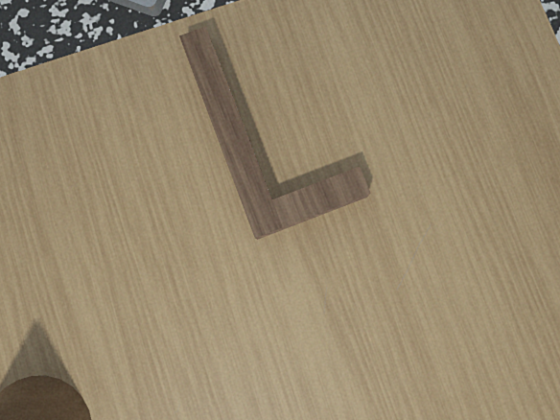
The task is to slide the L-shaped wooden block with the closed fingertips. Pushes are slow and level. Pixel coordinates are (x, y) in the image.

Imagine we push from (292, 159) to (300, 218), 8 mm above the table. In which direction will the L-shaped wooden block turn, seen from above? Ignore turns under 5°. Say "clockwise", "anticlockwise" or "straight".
clockwise
